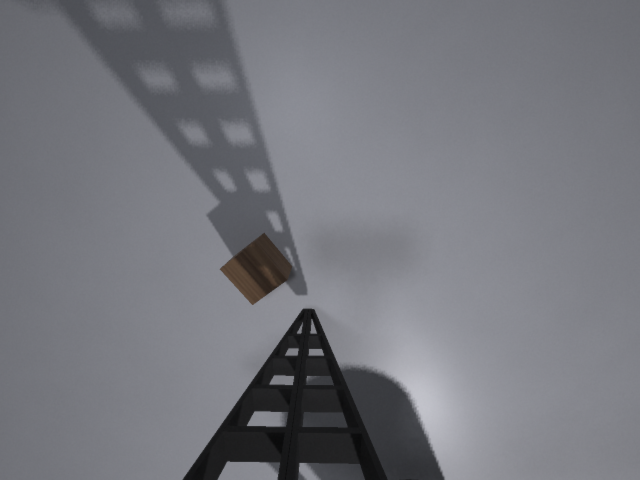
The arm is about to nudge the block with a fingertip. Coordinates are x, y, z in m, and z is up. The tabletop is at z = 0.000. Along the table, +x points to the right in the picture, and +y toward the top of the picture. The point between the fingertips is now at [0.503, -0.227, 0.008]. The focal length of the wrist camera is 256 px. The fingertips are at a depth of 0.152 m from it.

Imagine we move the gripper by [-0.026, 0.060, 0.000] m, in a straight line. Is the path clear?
No.
